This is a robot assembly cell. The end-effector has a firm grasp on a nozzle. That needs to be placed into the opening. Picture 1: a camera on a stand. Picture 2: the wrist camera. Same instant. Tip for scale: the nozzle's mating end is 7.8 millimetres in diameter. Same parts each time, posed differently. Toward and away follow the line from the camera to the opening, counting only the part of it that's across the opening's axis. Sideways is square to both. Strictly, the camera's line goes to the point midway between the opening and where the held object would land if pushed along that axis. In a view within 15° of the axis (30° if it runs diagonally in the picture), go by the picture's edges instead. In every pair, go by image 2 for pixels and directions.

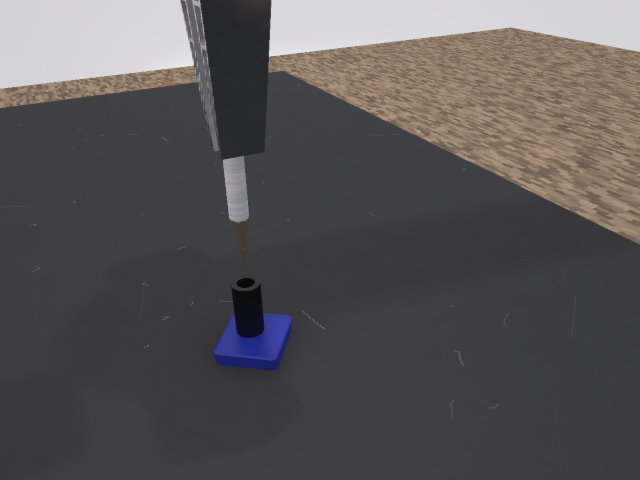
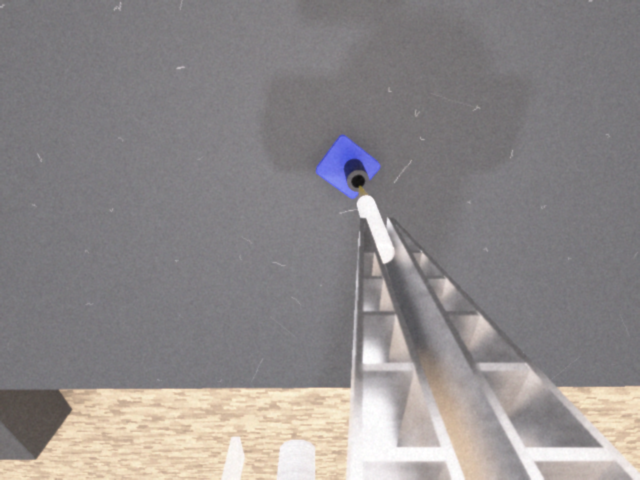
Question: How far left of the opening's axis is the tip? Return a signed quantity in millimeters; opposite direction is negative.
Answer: 0.0
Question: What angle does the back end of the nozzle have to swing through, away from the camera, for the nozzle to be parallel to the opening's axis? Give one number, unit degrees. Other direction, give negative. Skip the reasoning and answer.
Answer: 0
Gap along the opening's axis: 10.4 mm

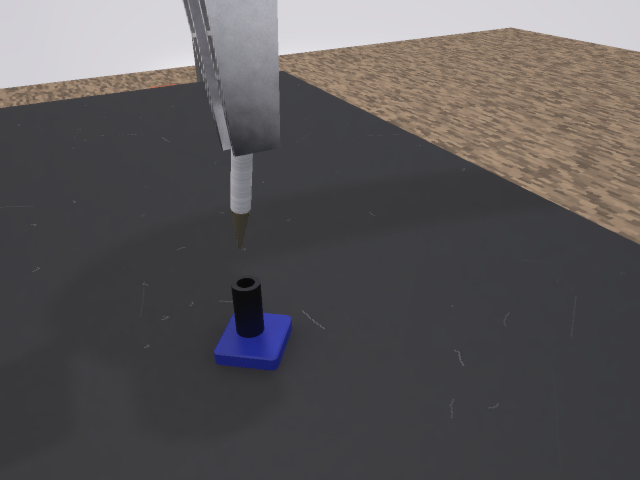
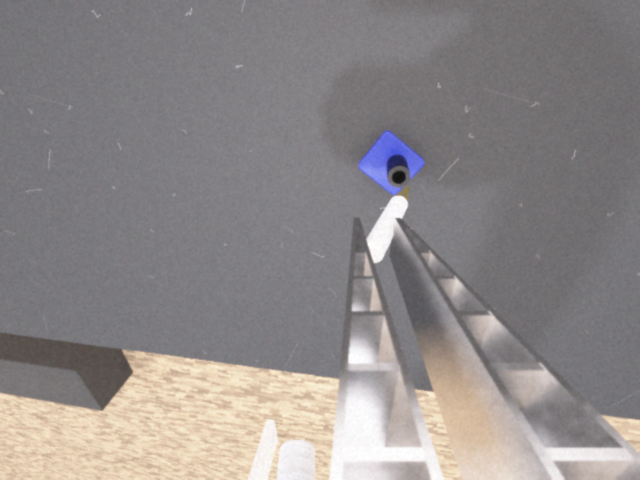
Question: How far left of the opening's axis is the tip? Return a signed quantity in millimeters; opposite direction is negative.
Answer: -3.6
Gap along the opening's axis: 16.6 mm

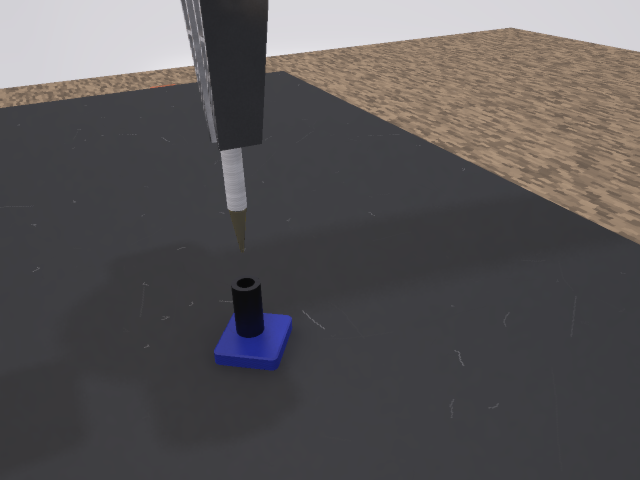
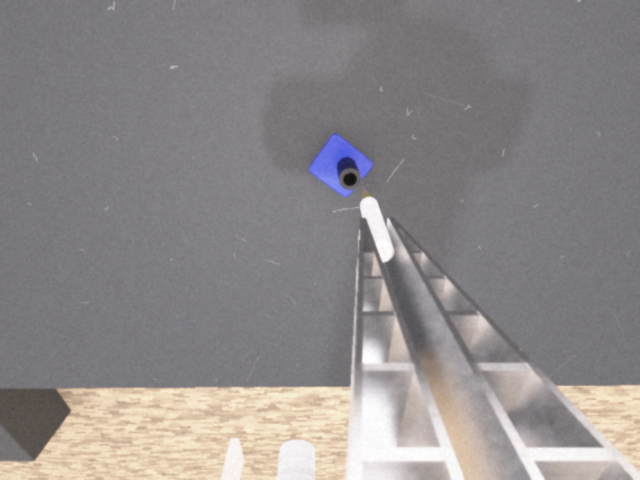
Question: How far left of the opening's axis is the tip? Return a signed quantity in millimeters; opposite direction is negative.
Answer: -6.0
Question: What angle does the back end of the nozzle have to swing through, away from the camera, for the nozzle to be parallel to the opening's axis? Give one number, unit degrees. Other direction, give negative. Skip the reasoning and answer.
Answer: 2
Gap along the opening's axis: 12.4 mm

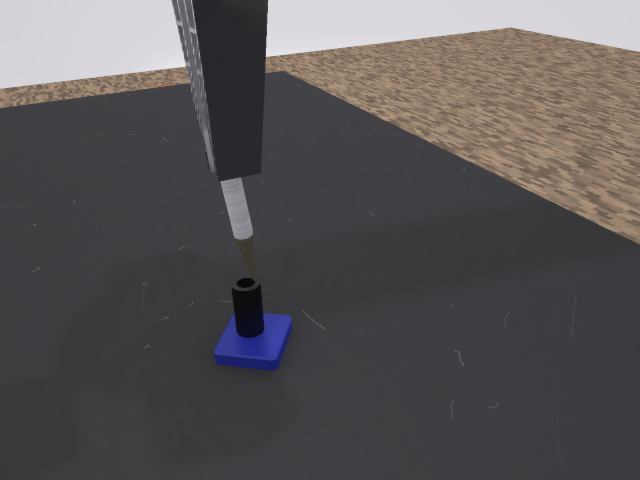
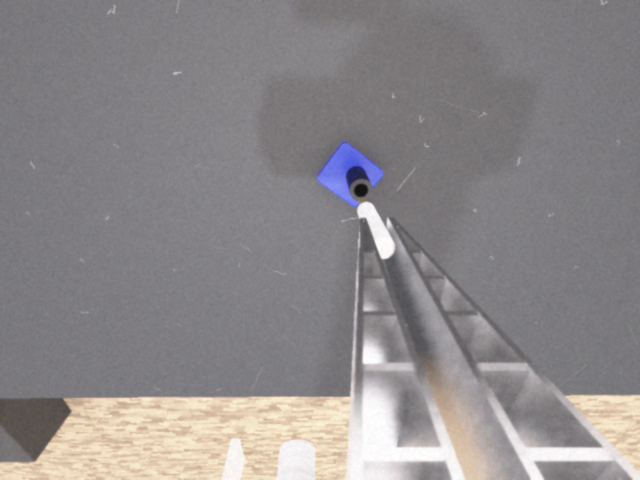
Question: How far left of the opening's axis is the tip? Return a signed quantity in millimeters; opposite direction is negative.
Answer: 1.7
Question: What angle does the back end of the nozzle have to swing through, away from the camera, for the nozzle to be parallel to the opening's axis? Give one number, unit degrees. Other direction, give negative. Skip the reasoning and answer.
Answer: 7
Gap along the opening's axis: 2.1 mm
